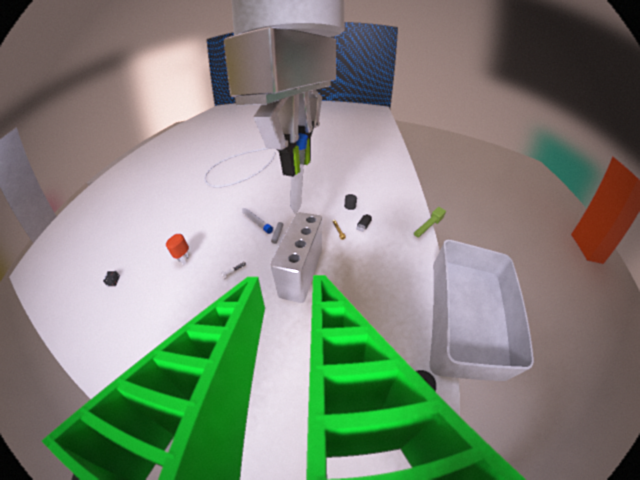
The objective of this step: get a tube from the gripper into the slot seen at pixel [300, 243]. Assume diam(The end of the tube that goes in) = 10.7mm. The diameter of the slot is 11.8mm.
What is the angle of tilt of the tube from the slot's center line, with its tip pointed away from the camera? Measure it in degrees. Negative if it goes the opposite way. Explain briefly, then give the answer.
If it were straight, the tube would be seen about 53° from end-on
It's seen about 50° from end-on
Its rear end leans 53 - 50 = 3° towards the camera, so its tip points away from the camera
Answer: 3

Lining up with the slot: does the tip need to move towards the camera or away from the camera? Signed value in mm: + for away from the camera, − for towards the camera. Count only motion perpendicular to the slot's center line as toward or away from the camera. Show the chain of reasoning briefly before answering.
Tip at (295, 212), slot at (300, 243)
Gap along the axis ≈ 33.2 mm
Pushed straight in, it lands at (297, 237)
Its miss has a component of 6.4 px away from the camera
Scale that way ≈ 0.66 px/mm
Offset = 6.4 / 0.66 = 9.7 mm
Answer: -9.7

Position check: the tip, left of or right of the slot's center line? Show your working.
Tip at (295, 212), slot at (300, 243)
Gap along the axis ≈ 33.2 mm
Pushed straight in, it lands at (297, 237)
Its miss has a component of 2.8 px left
Scale that way ≈ 0.95 px/mm
Offset = 2.8 / 0.95 = 2.9 mm
Answer: Left

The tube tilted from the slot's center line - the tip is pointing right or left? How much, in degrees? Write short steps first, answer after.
Tip at (295, 212)
50 mm back along its center line: (297, 167)
If it were straight, that would be at (291, 166)
The difference has a component of 5.3 px right
At about 1.18 px/mm, that's 5.3 / 1.18 = 4.5 mm
Its rear end leans asin(4.5 / 50) = 5° that way, so its tip points left
Answer: 5° left
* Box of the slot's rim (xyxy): [294, 239, 306, 247]
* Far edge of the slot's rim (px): (300, 239)
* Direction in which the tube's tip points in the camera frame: [-0.10, 0.69, 0.72]
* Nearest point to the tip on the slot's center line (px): (298, 218)
